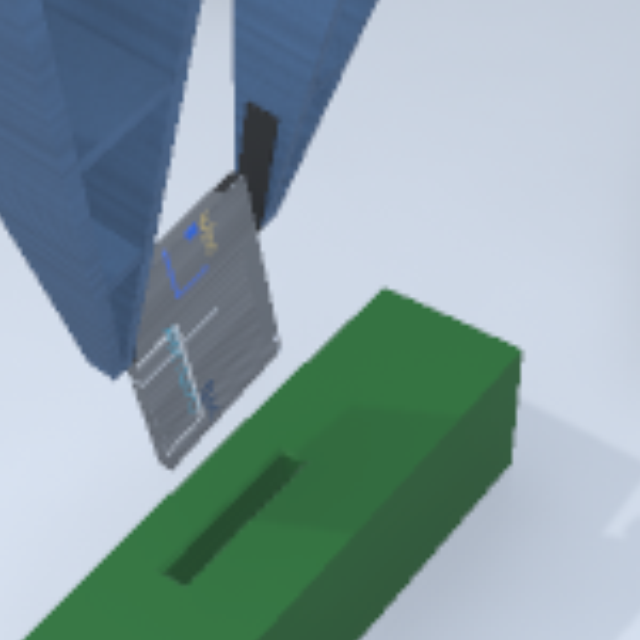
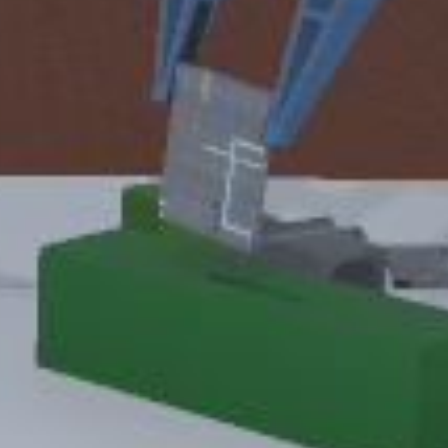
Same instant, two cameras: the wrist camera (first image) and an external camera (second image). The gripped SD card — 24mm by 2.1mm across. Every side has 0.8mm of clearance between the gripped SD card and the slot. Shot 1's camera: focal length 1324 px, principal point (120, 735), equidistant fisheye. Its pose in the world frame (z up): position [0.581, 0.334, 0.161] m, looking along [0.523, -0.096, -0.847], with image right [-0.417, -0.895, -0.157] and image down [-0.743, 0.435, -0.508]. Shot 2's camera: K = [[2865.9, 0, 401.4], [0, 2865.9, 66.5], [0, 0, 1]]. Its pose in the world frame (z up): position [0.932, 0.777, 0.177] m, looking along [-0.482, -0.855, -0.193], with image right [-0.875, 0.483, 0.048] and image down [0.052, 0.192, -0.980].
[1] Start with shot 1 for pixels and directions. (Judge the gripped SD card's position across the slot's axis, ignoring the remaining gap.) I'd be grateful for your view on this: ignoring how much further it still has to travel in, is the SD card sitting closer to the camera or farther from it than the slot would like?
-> farther
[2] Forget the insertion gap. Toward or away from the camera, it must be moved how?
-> Toward the camera
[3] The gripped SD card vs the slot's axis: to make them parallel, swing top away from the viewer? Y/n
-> yes
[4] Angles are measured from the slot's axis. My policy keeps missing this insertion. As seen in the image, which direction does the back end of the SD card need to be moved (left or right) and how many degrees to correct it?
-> Right, 5 degrees
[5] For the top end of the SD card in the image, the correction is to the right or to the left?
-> right
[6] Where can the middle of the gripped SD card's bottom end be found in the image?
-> (222, 406)
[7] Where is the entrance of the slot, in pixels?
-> (235, 513)
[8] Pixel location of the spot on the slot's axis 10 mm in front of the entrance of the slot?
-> (228, 463)
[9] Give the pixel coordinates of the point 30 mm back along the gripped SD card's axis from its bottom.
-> (178, 245)
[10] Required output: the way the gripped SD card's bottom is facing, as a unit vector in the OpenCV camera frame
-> [0.23, 0.42, 0.88]
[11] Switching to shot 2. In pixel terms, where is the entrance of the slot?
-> (256, 287)
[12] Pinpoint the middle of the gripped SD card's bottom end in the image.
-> (206, 234)
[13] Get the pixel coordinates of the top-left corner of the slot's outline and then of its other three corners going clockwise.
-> (200, 275), (213, 272), (312, 298), (300, 302)
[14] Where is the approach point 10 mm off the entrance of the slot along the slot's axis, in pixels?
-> (258, 237)
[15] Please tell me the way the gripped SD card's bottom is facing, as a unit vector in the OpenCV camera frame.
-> [-0.14, 0.96, 0.26]
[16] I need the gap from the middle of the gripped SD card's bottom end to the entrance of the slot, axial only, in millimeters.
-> 10.4 mm
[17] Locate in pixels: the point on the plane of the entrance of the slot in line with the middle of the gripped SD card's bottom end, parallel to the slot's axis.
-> (205, 285)
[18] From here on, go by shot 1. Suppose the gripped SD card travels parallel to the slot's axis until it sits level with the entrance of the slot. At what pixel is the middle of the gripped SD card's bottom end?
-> (229, 459)
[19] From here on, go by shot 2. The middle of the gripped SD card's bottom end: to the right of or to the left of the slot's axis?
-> left
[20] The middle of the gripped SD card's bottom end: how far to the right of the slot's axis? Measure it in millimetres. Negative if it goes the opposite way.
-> -10.0
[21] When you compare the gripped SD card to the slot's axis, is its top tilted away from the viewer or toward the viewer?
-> toward
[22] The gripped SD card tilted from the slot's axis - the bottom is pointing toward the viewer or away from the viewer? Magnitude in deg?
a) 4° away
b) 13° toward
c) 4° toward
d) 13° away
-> a
